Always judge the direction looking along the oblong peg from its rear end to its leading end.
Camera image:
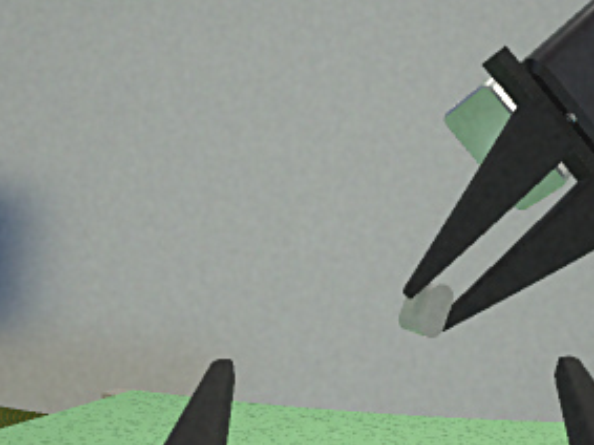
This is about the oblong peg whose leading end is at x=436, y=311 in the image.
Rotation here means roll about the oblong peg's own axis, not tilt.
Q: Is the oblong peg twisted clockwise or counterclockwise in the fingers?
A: Clockwise
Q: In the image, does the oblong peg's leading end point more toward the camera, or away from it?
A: Toward
